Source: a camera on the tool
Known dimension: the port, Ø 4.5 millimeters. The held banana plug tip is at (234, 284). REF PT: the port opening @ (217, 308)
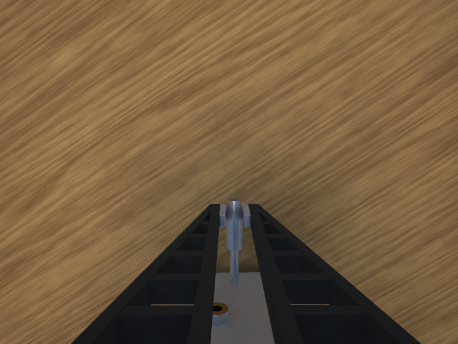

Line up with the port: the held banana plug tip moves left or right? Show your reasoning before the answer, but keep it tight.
Tip at (234, 284), port at (217, 308)
Gap along the axis ≈ 8.2 mm
Pushed straight in, it lands at (234, 300)
Its miss has a component of 17.1 px right
Scale that way ≈ 2.23 px/mm
Offset = 17.1 / 2.23 = 7.7 mm
=> left
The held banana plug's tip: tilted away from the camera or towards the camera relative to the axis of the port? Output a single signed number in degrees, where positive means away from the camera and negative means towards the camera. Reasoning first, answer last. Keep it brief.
If it were straight, the held banana plug would be seen about 61° from end-on
It's seen about 60° from end-on
Its back end leans 61 - 60 = 1° towards the camera, so its tip points away from the camera
=> 1
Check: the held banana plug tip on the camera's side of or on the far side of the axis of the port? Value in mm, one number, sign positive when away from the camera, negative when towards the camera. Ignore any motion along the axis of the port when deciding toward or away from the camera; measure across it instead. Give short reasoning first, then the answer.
Tip at (234, 284), port at (217, 308)
Gap along the axis ≈ 8.2 mm
Pushed straight in, it lands at (234, 300)
Its miss has a component of 7.6 px away from the camera
Scale that way ≈ 1.29 px/mm
Offset = 7.6 / 1.29 = 5.9 mm
=> 5.9
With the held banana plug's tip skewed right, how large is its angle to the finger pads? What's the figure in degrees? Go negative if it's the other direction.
0
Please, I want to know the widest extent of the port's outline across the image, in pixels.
10 px
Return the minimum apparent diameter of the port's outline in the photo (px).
6 px
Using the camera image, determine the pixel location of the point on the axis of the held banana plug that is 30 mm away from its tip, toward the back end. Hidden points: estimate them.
(234, 220)
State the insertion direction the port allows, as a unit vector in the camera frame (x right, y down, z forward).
[0.00, 0.99, 0.17]
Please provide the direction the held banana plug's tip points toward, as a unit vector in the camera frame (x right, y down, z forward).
[0.00, 0.98, 0.18]
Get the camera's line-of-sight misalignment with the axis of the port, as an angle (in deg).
57°
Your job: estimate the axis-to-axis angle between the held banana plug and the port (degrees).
1°
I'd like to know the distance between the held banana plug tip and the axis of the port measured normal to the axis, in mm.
9.7 mm
